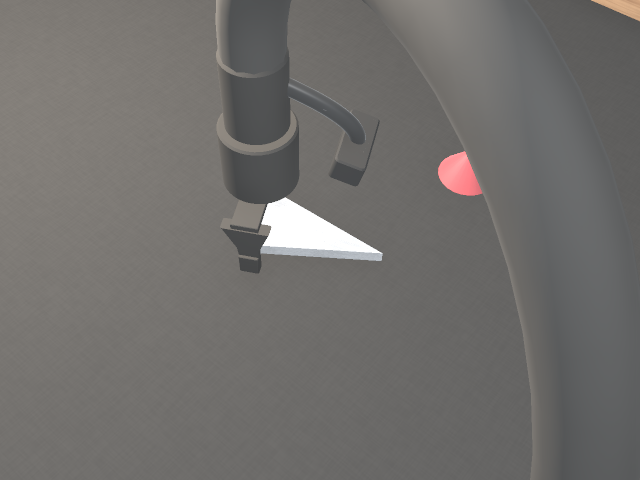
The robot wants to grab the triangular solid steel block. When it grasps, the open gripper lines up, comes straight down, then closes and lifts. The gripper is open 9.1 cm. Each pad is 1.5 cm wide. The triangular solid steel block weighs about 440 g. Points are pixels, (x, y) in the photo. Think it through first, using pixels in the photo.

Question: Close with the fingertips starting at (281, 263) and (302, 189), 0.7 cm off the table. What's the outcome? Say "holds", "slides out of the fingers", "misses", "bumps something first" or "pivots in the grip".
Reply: Way in: clear.
The fingers overlap it by 0.5 cm from their tips.
Width at the pads: 5.7 cm
Once gripped, the pads press on it about 15° from head-on.
Weight: about 440 g
Center of mass: (295, 231), 0.5 cm horizontally from the middle of where it's gripped
The pads can hold that.
Answer: holds
